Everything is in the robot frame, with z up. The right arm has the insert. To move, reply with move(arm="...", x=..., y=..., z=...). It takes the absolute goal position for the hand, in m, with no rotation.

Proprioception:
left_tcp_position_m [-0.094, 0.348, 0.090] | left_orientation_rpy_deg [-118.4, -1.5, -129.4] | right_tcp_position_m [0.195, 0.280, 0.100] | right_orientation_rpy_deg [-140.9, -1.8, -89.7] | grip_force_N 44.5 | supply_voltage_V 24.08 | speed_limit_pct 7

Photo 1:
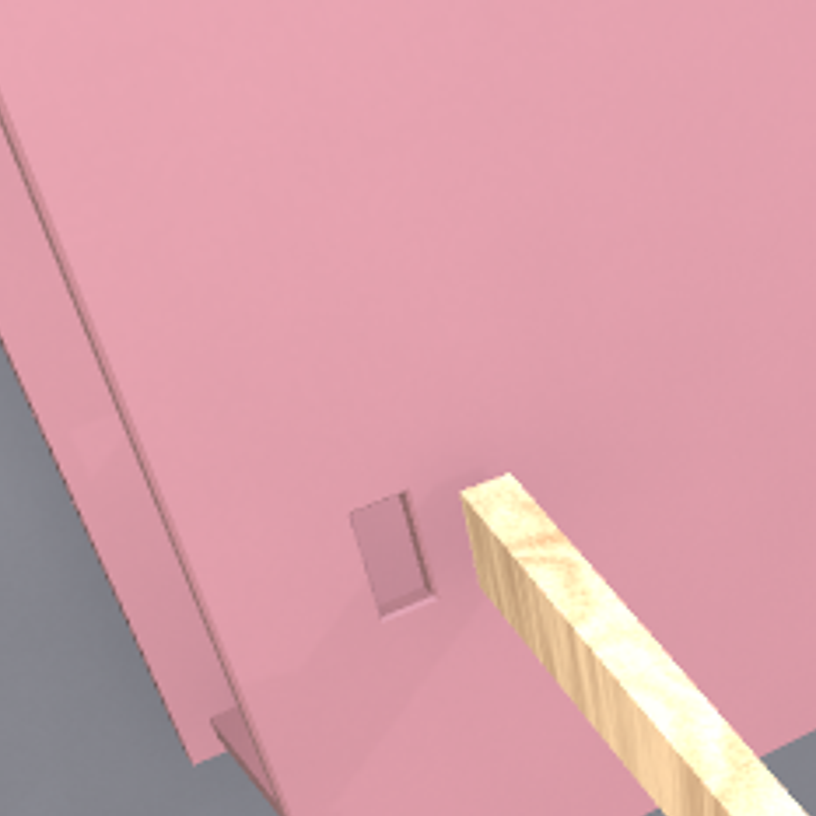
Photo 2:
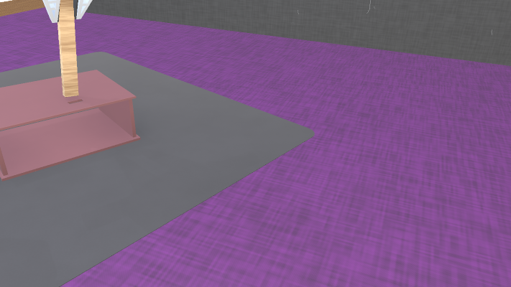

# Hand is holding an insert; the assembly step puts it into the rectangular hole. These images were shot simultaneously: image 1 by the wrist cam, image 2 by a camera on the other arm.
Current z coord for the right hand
0.100 m

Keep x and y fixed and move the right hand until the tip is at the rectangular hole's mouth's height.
move(arm="right", x=0.195, y=0.280, z=0.098)
